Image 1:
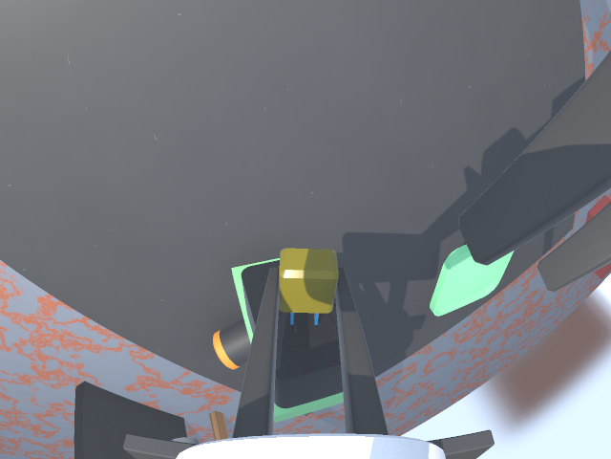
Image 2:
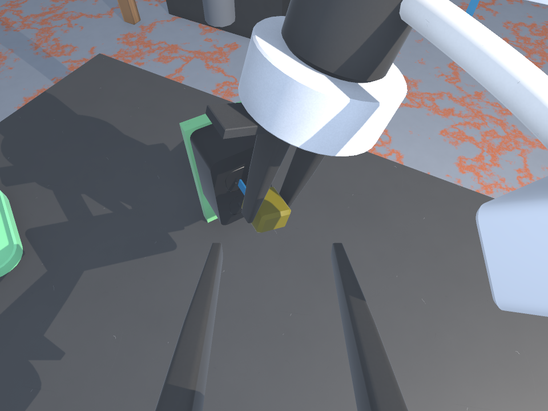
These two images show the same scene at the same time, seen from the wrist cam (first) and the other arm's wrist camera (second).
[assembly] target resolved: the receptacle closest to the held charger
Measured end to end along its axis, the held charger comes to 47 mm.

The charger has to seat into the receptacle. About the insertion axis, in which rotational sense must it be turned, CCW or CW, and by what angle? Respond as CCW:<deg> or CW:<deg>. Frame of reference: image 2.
CCW:18

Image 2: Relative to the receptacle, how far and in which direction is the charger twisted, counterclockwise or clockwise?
It's twisted 18° clockwise.

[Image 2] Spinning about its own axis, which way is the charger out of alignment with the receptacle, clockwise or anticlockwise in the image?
It's out clockwise.

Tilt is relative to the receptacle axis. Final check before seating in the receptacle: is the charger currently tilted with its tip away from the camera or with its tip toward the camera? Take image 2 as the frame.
It is tilted with its tip 2° away from the camera.

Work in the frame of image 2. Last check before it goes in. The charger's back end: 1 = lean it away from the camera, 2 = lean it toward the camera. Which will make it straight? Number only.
1

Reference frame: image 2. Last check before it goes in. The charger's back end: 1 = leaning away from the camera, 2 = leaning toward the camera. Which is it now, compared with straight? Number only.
2
